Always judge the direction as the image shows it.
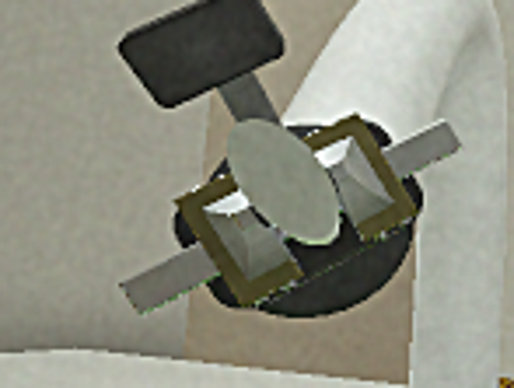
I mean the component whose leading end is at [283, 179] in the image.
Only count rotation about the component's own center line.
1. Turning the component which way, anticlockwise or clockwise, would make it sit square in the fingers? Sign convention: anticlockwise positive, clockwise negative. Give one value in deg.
-5

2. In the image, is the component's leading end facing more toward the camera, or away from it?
toward

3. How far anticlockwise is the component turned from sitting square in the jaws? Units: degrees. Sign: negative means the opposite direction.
5
